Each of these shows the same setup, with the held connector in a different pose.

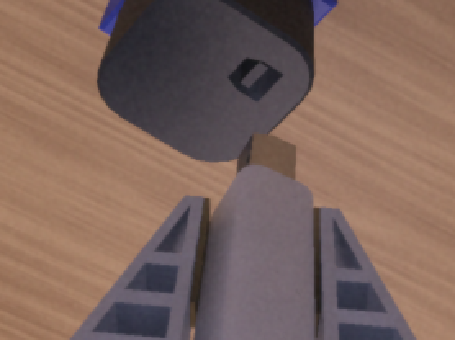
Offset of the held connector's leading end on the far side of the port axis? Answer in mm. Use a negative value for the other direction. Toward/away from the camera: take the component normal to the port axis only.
-4

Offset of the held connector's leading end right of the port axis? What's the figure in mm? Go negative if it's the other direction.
3

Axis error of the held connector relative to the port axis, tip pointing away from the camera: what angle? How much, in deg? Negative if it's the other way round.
6

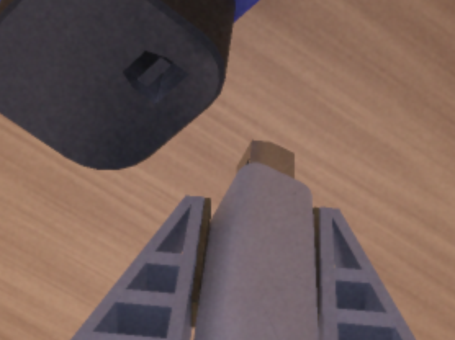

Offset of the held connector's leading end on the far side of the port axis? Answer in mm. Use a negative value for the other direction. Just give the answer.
12

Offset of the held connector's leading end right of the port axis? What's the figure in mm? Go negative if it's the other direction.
20

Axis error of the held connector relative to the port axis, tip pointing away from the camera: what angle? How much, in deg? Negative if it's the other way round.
12

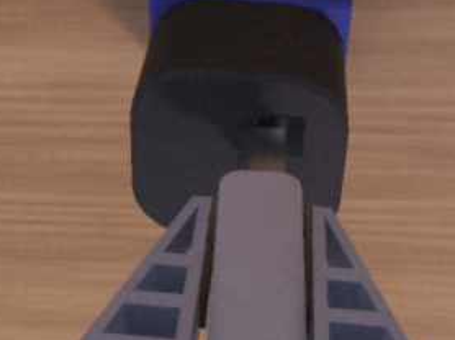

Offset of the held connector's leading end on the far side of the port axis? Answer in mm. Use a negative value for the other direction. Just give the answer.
2

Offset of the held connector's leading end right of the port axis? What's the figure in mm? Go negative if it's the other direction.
-3

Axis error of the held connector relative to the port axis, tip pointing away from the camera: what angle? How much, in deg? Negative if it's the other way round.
-1

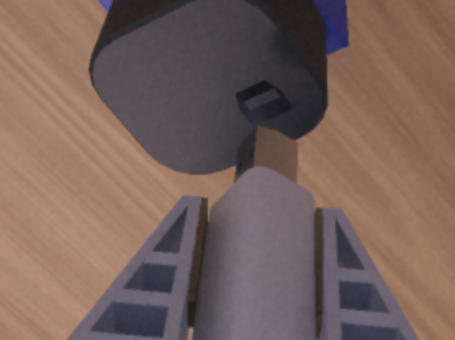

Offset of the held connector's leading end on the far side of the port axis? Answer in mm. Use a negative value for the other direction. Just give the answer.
-1

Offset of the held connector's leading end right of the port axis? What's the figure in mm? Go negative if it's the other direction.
1

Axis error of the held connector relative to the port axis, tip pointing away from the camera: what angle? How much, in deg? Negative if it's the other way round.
0

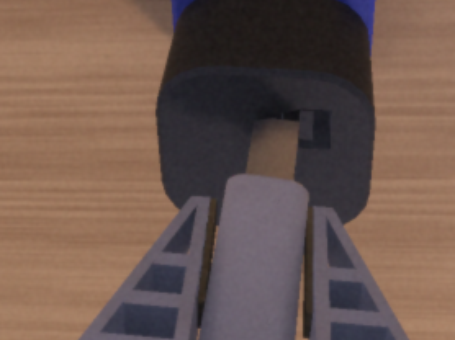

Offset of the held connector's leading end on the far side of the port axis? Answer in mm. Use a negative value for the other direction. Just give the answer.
0

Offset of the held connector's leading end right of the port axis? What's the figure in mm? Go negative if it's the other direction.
-5

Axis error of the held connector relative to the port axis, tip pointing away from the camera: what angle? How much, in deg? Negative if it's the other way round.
-10

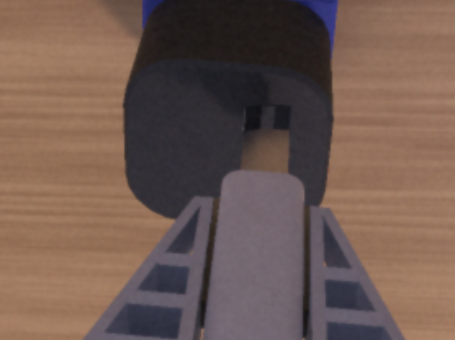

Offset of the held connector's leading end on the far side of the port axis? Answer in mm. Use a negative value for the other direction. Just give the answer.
0

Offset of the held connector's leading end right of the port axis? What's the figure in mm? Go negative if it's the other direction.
0

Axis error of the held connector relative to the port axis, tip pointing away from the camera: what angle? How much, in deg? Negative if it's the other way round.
0
